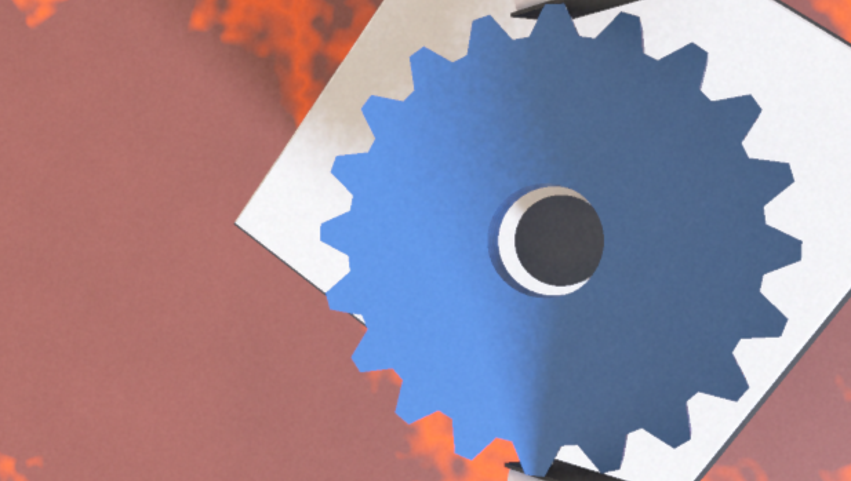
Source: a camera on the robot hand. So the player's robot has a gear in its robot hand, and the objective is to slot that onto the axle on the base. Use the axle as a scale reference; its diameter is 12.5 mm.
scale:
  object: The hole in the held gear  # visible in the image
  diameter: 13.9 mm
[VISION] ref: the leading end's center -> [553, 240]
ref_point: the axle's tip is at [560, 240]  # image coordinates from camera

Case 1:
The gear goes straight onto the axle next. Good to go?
Yes. It's lined up and straight, so push it straight on.
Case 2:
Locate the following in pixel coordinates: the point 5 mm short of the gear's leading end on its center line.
[548, 240]
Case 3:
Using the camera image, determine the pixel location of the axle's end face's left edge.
[514, 240]
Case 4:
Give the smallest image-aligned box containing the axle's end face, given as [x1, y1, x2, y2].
[514, 194, 608, 286]
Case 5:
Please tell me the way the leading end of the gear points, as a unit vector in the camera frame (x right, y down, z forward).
[0.33, -0.01, 0.94]
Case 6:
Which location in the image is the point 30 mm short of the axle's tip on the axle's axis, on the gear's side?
[530, 240]
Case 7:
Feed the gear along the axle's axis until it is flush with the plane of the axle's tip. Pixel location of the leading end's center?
[561, 241]
